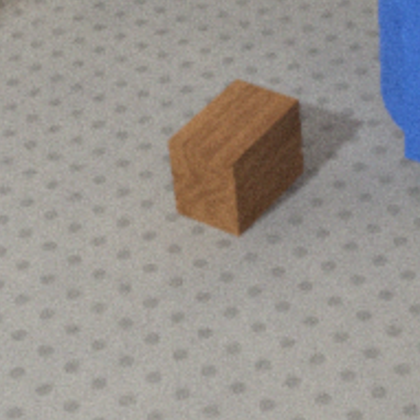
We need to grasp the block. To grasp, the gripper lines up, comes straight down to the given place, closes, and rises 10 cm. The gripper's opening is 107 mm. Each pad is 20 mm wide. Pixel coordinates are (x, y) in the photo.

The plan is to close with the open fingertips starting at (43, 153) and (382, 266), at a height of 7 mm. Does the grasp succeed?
Yes.
